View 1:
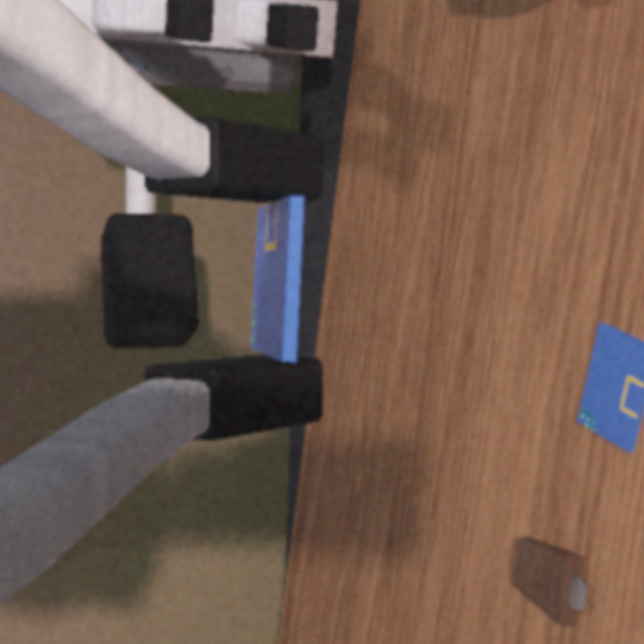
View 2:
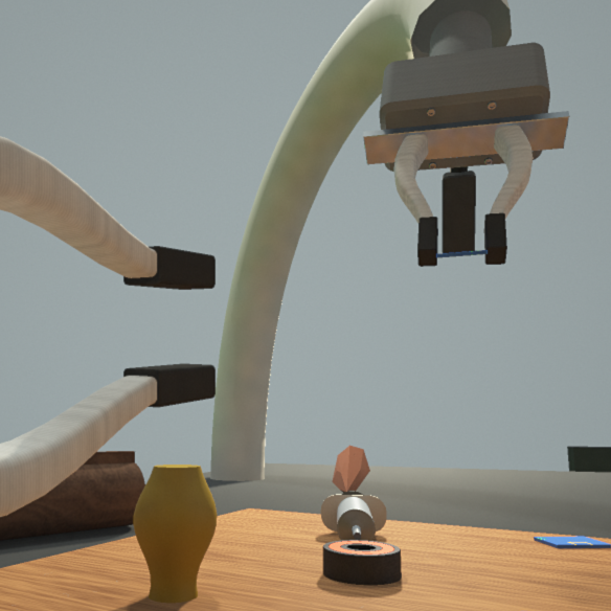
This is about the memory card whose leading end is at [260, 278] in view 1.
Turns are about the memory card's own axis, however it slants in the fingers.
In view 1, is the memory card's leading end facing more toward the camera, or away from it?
Away
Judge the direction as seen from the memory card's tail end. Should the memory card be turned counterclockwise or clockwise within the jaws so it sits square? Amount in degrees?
2.8 degrees counterclockwise
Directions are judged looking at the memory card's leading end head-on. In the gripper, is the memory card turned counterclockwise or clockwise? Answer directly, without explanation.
Counterclockwise
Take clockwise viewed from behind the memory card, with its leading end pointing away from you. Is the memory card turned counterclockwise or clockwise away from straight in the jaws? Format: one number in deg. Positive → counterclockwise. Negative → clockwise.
-2.8
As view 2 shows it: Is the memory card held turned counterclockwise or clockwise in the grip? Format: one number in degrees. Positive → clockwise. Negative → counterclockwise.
-2.8
